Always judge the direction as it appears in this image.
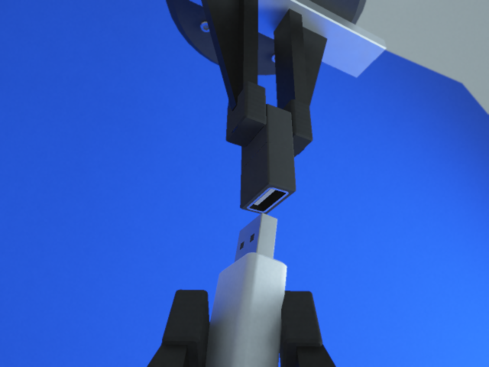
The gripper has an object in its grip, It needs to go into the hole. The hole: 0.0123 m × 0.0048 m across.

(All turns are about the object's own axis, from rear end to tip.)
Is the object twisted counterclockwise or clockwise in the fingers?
clockwise
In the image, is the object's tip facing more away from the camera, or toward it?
away
